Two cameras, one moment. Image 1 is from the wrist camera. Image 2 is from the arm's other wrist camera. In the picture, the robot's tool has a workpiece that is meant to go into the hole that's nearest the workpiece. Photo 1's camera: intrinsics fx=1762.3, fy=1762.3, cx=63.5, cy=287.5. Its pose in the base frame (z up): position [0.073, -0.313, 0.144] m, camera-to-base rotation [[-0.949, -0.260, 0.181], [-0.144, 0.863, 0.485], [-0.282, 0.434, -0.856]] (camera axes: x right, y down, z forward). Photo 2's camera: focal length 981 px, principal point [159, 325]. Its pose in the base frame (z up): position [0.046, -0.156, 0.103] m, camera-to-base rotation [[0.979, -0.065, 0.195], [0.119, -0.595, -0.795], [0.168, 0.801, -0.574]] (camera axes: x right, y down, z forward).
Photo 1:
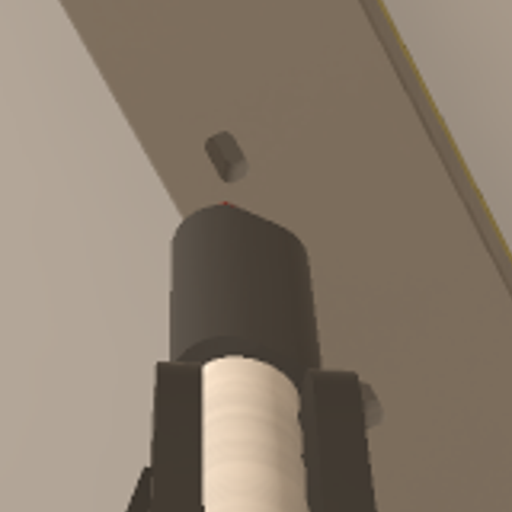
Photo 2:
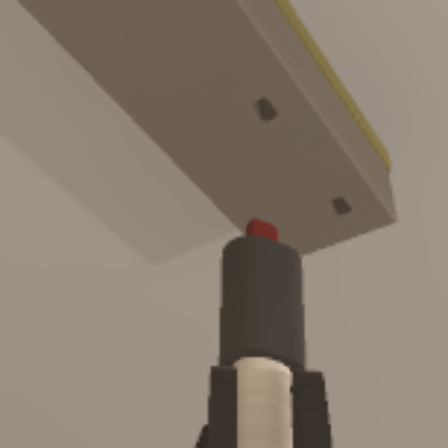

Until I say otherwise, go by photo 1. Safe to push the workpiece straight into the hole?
Not yet. Swing the workpiece's tail end 6.2° left and 7.9° towards the camera, pivoting on its tip. Roll it 34.1° clockwise, as seen from its tail end. Shift the workpiece 1.8 mm left and 1.5 mm away from the camera. Then slide it straight in.
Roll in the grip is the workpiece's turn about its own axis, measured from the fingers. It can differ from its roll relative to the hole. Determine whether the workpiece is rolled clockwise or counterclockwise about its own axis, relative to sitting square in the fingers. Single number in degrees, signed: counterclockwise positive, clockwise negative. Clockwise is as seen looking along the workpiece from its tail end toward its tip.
-23.9
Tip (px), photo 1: [237, 220]
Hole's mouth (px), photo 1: [227, 157]
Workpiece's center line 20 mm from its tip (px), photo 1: [245, 358]
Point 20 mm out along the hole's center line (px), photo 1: [211, 234]
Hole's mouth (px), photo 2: [264, 110]
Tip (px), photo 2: [261, 227]
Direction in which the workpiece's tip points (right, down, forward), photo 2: [0.06, -0.77, 0.63]
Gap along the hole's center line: 19.9 mm
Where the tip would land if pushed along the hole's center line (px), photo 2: [249, 116]
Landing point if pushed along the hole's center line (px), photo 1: [250, 145]
